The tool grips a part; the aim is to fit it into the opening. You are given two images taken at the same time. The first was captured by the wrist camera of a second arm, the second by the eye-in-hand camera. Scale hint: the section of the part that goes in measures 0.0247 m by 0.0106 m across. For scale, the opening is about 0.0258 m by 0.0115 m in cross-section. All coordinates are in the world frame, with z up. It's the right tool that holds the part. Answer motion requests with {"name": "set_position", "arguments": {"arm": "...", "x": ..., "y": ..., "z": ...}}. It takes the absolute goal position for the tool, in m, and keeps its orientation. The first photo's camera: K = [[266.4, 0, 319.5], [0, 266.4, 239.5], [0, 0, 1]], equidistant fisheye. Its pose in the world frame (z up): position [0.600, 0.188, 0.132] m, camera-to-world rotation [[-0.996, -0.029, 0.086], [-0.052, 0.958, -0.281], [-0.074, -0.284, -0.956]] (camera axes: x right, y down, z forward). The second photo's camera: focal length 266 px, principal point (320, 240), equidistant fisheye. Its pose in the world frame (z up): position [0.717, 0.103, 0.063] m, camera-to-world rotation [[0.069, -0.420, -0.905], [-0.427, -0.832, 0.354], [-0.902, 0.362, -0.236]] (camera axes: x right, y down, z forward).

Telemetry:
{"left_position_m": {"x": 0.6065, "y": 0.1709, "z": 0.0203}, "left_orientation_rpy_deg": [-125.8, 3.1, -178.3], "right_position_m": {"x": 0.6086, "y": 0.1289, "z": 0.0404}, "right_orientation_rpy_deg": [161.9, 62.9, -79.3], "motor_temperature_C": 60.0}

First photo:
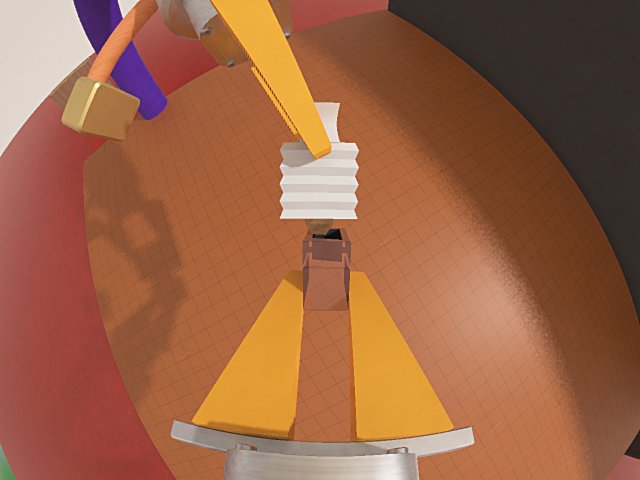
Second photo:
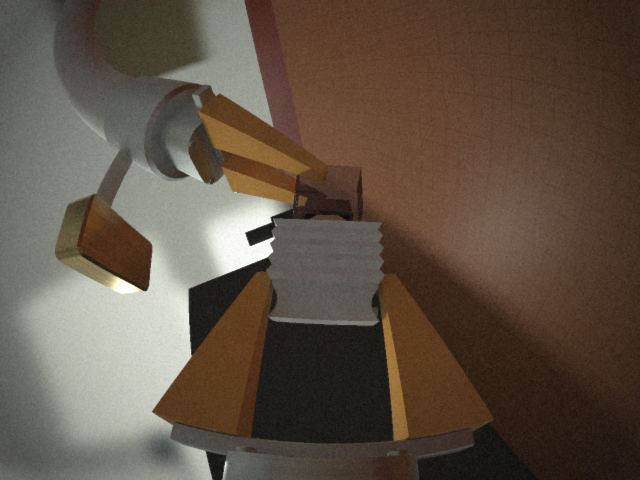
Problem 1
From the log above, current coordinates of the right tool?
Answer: {"x": 0.6086, "y": 0.1289, "z": 0.0404}

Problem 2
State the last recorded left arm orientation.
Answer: [-125.8, 3.1, -178.3]
